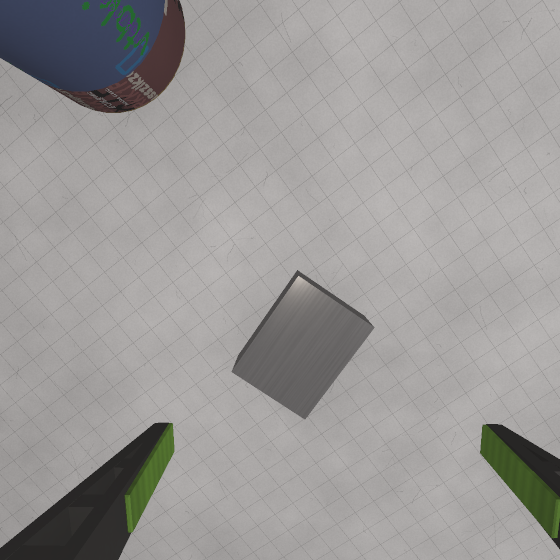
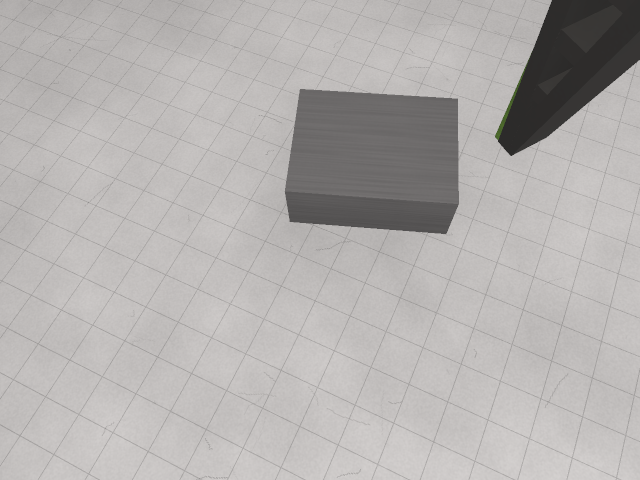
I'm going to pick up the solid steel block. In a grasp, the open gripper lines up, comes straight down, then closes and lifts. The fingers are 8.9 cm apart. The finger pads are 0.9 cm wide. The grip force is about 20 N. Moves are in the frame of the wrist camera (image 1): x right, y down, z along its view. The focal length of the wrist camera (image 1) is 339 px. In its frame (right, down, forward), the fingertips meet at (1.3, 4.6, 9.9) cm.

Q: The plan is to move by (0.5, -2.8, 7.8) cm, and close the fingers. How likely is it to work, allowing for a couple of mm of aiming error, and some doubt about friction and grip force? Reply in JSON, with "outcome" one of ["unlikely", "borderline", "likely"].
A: {"outcome": "borderline"}

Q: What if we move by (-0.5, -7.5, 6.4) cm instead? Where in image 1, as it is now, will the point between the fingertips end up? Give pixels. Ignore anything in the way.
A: (296, 219)

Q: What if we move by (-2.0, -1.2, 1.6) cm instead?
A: (259, 380)

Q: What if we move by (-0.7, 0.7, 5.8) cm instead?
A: (293, 394)

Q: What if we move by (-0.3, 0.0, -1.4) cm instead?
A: (320, 465)

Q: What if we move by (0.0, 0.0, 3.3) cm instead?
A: (313, 397)

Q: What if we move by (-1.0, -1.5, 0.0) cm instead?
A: (290, 385)

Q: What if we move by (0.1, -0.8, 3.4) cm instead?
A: (315, 377)

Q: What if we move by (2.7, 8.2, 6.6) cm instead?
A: (363, 544)
